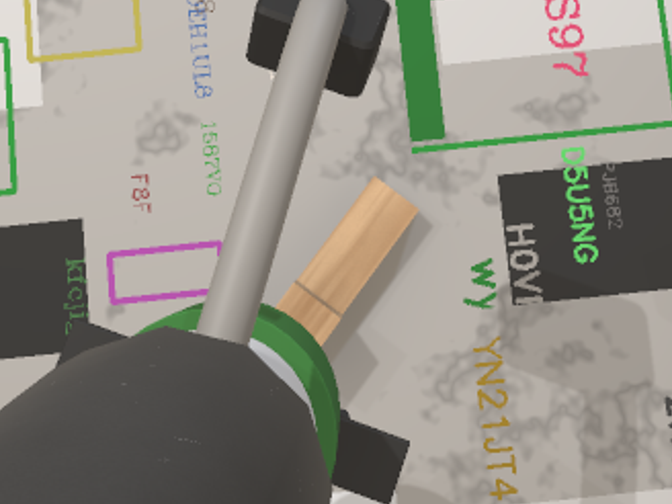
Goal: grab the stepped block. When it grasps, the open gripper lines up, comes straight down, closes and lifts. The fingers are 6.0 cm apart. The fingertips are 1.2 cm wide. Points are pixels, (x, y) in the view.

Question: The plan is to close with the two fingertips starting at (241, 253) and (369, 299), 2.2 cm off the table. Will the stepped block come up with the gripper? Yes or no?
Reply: No
